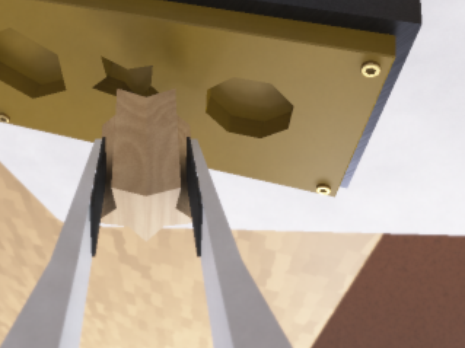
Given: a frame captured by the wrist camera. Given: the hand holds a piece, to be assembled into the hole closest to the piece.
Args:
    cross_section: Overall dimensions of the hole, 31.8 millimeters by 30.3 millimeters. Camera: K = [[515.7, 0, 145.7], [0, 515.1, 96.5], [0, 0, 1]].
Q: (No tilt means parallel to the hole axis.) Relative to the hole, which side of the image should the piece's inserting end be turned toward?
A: Right

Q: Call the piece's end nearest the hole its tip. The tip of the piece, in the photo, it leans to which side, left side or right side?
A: left

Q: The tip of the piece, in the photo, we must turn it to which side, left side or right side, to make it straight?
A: right

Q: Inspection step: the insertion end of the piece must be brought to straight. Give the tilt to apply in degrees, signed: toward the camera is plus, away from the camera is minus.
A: 9°

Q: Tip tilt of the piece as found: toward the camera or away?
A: As found, the tip is tilted 9° away from the camera.

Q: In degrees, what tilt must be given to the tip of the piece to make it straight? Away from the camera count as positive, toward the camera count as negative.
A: -9°

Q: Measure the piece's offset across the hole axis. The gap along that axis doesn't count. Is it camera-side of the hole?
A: Yes.

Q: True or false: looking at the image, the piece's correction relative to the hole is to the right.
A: False

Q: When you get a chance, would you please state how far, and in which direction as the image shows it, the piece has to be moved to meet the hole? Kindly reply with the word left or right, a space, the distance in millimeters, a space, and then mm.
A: left 9.8 mm
